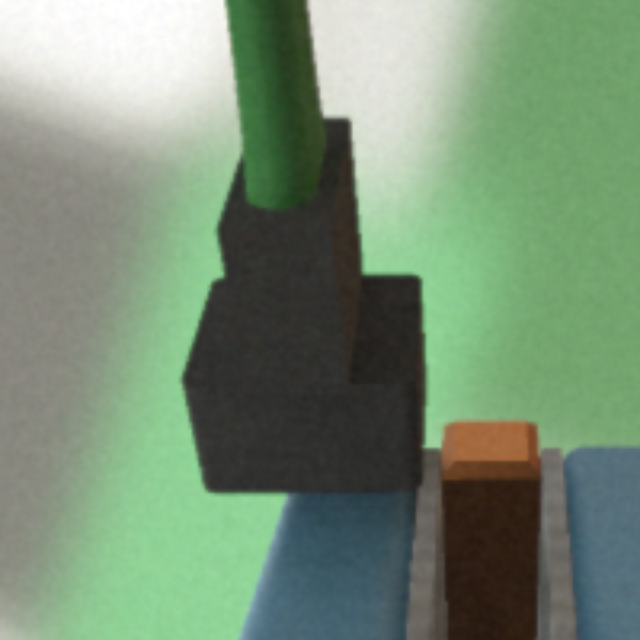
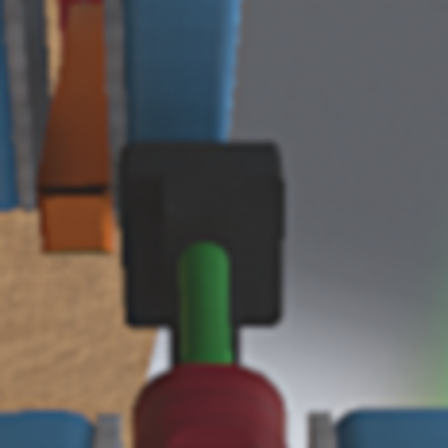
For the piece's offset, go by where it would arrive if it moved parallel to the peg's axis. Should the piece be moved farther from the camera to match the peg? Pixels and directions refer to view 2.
Yes

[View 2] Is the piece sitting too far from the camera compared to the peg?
No

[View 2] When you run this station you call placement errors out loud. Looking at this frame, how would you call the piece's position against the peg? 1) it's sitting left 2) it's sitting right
2

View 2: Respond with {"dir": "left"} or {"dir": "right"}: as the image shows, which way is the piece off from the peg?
{"dir": "right"}
